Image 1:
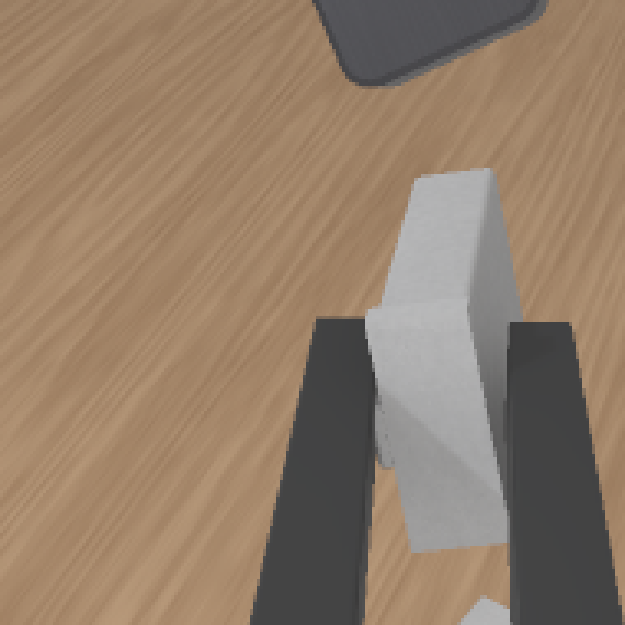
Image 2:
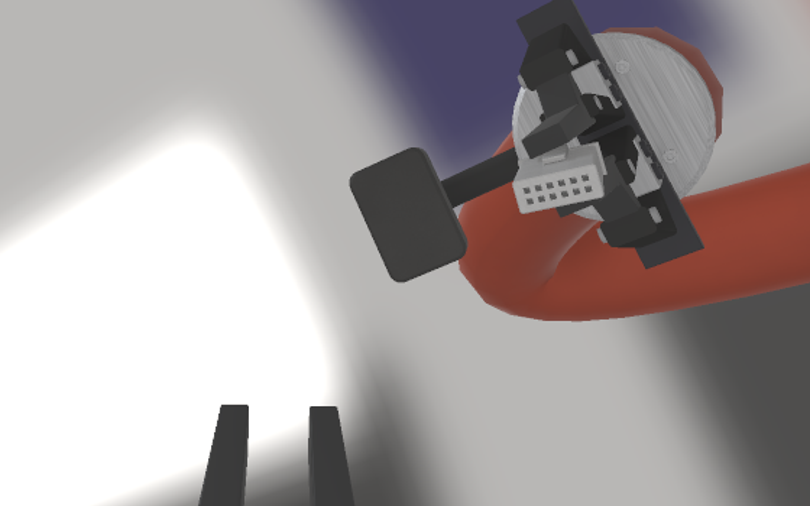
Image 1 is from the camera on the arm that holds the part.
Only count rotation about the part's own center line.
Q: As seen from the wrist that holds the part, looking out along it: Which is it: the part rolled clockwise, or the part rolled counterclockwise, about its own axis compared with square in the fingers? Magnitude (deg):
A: counterclockwise, 11.8°
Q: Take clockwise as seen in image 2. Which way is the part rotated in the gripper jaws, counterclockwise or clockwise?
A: clockwise
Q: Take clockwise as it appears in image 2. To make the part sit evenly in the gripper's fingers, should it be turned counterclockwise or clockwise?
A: counterclockwise
